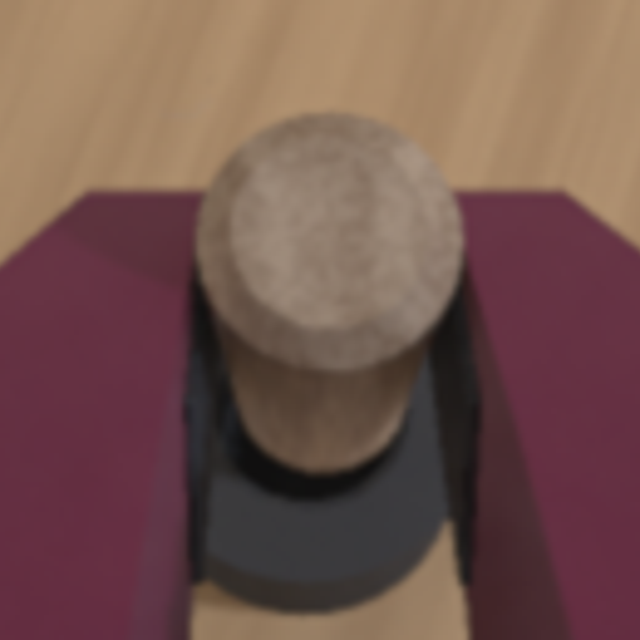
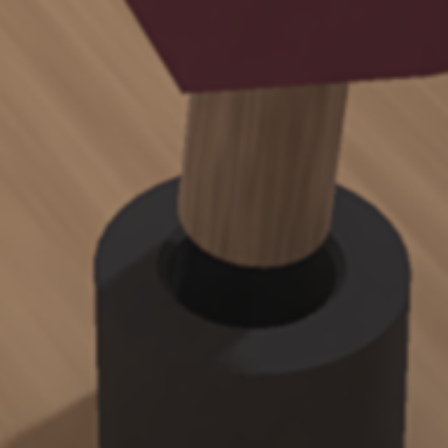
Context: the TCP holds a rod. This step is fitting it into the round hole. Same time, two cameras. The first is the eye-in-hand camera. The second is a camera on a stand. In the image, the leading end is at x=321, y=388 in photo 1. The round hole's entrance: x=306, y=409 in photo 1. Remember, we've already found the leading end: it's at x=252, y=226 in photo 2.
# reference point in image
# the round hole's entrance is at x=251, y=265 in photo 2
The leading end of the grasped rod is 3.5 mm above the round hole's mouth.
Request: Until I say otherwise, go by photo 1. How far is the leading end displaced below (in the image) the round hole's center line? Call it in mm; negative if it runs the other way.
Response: -1.0

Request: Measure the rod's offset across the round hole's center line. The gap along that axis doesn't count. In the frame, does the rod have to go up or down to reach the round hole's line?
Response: It has to go down in the frame.

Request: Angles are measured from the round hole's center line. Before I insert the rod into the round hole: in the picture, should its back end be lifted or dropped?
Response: Lifted
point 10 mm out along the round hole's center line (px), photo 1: x=307, y=380
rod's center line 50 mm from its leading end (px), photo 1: x=327, y=268
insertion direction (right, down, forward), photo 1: [0.00, 0.31, 0.95]
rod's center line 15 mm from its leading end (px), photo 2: x=265, y=113
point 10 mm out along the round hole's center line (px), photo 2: x=251, y=185
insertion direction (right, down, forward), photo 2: [0.05, 0.86, 0.52]
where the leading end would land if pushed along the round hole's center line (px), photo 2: x=252, y=254
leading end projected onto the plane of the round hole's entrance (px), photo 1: x=321, y=398
